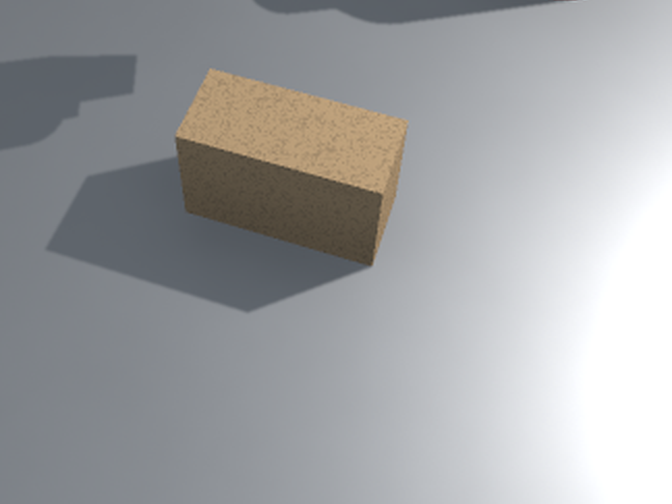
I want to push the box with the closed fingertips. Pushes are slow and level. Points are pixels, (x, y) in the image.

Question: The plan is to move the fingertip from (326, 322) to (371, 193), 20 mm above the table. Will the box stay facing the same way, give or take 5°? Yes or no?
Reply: No
